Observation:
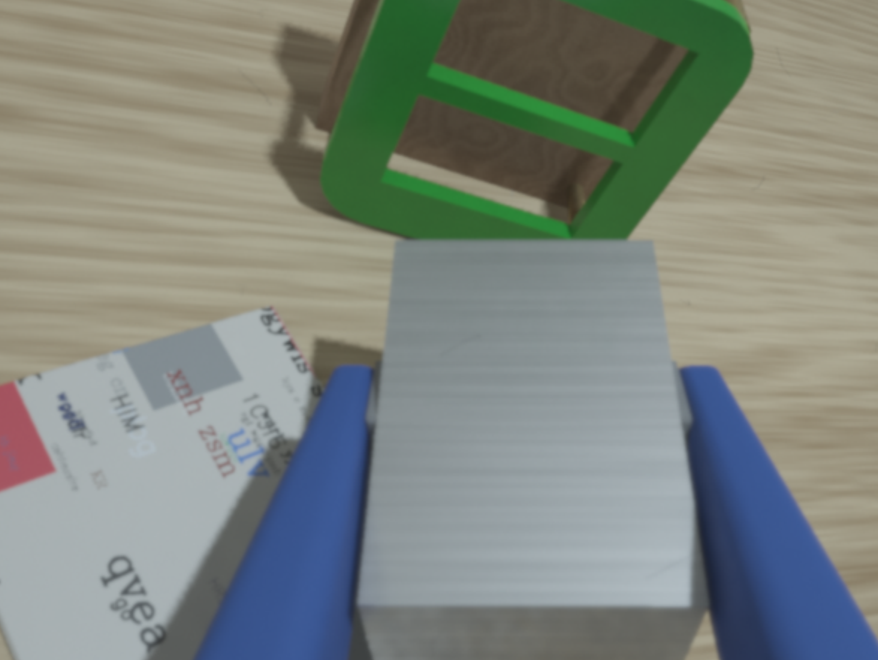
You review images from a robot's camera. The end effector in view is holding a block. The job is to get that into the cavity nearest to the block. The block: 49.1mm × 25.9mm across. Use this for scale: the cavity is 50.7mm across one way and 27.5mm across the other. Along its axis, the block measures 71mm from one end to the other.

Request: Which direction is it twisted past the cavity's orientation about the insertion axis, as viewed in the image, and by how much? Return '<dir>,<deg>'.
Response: counterclockwise,23
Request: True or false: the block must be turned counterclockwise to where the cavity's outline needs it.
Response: False
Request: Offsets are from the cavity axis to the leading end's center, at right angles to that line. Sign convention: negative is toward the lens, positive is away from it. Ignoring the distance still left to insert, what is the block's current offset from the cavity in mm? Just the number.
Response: -7
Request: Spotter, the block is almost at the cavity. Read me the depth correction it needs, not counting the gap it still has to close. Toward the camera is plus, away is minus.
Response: -7 mm
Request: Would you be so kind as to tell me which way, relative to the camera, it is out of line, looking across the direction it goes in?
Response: Toward the camera
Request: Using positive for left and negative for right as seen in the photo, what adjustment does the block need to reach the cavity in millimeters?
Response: +4 mm
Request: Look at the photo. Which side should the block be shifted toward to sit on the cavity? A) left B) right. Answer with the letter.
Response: A
